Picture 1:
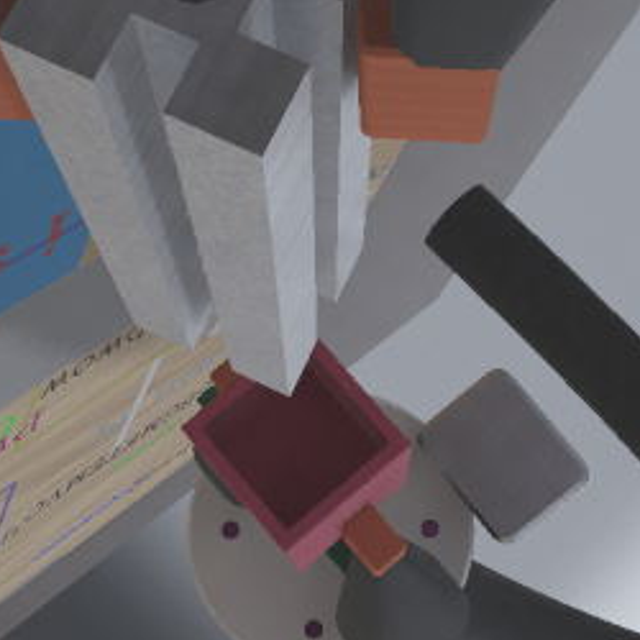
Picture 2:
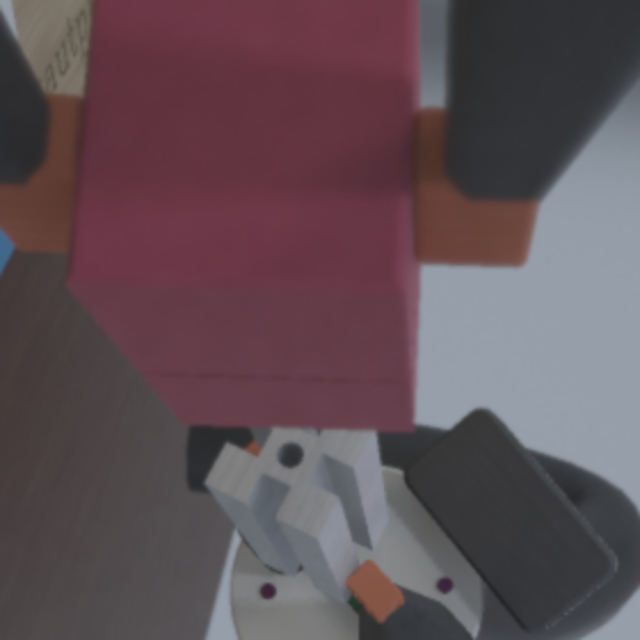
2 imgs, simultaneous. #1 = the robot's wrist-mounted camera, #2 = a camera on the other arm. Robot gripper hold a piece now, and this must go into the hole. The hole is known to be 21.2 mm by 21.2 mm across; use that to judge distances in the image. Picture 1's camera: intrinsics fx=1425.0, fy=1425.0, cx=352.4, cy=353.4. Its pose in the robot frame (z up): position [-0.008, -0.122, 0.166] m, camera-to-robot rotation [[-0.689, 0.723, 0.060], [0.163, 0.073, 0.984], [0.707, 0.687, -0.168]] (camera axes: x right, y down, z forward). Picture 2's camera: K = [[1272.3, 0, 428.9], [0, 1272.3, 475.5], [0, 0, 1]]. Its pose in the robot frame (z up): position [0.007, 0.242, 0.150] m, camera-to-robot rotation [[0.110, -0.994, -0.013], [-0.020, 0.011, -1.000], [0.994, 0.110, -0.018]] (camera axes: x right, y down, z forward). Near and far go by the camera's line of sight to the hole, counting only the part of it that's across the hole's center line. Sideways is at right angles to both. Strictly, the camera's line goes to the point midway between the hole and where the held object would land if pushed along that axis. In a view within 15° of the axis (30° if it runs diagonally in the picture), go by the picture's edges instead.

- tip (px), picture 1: (249, 286)
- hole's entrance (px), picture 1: (295, 435)
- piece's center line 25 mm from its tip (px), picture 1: (237, 214)
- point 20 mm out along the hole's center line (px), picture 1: (288, 413)
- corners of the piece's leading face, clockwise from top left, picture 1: (211, 180), (362, 248), (289, 396), (135, 325)
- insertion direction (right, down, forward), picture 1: [0.01, 0.21, 0.98]
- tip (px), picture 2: (290, 455)
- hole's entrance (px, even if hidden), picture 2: (305, 318)
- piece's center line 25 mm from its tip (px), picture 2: (305, 490)
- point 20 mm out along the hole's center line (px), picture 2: (320, 367)
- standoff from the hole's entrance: 58 mm
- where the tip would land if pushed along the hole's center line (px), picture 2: (233, 347)
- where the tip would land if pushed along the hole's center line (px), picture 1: (280, 382)
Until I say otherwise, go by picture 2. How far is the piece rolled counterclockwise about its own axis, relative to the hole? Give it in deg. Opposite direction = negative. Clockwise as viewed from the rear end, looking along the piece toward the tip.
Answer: 24
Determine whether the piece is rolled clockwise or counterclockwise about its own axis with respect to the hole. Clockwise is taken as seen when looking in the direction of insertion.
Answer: counterclockwise
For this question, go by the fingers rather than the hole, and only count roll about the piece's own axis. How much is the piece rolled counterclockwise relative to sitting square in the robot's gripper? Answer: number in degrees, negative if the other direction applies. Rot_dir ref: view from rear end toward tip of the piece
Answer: -22
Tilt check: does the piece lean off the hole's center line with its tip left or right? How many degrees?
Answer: 1° right
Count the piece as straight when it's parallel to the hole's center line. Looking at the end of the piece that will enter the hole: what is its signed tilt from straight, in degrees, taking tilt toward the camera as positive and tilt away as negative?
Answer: -2°
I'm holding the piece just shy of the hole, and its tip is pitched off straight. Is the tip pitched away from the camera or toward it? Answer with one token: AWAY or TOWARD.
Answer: AWAY
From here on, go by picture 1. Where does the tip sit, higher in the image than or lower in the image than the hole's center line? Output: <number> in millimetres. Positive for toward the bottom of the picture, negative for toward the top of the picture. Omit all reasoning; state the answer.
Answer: -9
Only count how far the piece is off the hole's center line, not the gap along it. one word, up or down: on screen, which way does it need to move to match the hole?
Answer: down
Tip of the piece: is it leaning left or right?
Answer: Left.
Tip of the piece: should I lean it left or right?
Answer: Right.
